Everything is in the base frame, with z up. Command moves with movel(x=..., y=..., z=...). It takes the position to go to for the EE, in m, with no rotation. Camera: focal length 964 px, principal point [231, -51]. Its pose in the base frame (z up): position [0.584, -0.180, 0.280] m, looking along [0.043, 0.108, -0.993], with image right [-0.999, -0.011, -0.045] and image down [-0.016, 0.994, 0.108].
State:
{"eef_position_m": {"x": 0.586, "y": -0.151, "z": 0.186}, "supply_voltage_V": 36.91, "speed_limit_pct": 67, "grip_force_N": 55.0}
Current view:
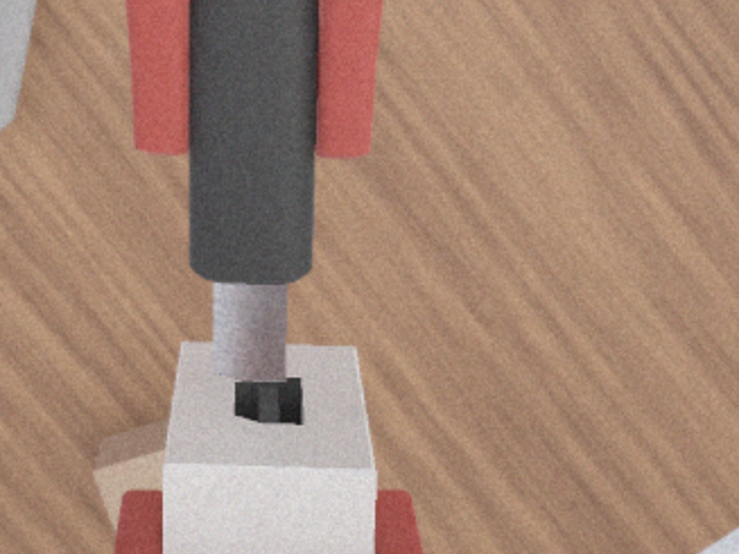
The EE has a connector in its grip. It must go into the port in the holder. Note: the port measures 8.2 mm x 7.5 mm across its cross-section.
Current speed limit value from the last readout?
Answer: 67%

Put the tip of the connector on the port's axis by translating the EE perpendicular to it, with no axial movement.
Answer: movel(x=0.584, y=-0.151, z=0.181)

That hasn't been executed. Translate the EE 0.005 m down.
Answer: movel(x=0.586, y=-0.151, z=0.181)
